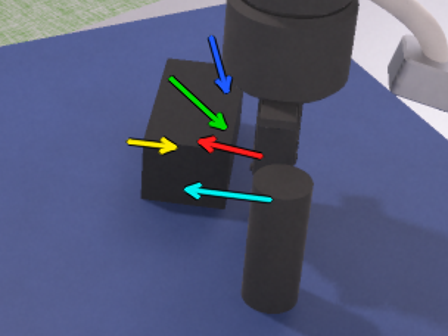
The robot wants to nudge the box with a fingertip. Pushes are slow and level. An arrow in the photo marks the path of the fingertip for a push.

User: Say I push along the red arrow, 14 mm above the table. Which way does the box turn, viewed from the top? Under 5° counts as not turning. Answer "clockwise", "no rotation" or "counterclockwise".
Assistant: no rotation
